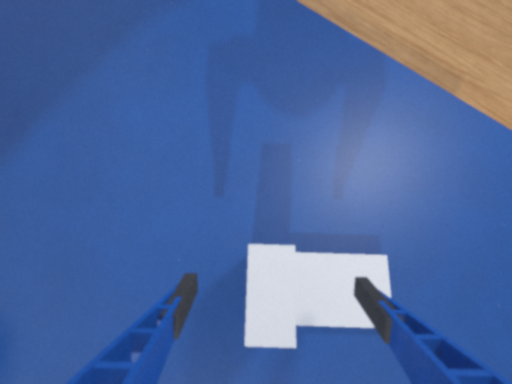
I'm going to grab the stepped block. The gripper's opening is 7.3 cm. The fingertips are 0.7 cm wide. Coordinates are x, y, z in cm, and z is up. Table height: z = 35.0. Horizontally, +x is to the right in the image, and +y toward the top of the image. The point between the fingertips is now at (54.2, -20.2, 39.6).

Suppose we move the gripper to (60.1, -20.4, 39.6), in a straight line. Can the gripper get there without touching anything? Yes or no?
No

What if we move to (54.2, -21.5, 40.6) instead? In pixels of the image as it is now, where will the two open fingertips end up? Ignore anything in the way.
(190, 317) and (365, 321)

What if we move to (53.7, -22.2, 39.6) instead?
(183, 330) and (345, 334)

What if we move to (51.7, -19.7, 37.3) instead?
(160, 271) and (292, 274)
